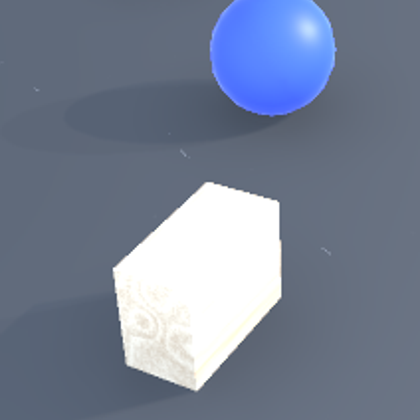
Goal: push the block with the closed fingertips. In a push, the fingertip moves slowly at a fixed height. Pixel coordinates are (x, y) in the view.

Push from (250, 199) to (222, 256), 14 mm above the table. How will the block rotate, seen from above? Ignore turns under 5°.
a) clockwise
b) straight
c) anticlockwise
b
